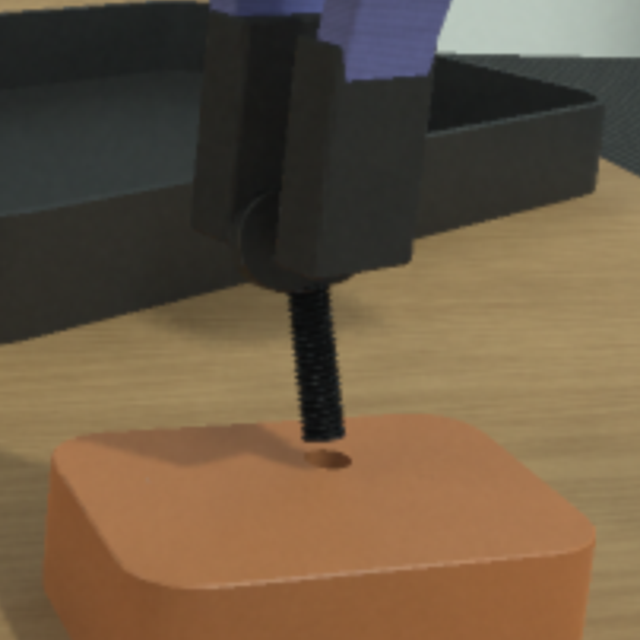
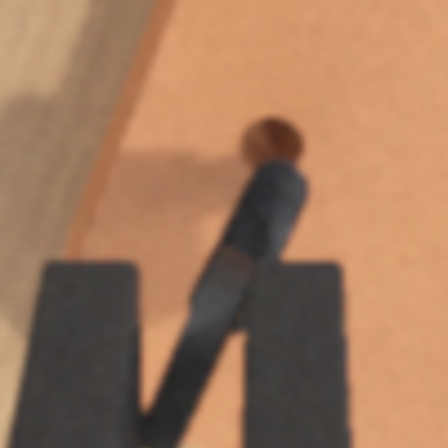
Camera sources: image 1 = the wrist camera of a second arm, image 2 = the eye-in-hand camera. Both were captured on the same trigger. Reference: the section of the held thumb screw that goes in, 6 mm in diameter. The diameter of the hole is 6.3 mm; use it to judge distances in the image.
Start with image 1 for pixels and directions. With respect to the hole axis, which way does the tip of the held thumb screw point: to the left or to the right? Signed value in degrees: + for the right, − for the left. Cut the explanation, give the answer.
12

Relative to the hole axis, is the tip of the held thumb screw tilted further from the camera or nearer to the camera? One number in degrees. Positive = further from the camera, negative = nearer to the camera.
-9

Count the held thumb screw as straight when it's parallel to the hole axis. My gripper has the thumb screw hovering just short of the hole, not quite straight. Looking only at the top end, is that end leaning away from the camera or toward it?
Away from the camera.

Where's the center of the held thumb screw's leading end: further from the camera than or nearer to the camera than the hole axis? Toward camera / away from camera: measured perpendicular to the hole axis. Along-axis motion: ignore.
Nearer

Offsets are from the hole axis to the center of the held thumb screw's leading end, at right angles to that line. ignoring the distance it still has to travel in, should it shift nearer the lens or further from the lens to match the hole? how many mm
further from the lens, 2 mm

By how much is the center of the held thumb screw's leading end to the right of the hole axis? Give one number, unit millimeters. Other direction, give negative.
-1

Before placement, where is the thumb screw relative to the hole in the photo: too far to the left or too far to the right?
It's too far to the left.
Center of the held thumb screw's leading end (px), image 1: [324, 438]
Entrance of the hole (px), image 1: [327, 459]
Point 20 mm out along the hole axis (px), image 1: [343, 310]
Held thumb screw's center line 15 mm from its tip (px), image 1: [311, 321]
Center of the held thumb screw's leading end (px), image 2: [280, 184]
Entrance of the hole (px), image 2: [271, 146]
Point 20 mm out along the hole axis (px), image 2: [270, 266]
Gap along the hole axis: 4 mm
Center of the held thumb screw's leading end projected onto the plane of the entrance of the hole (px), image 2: [280, 164]
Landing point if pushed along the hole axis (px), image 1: [321, 464]

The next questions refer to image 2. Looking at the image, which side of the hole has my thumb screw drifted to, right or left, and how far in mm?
Right, 1 mm
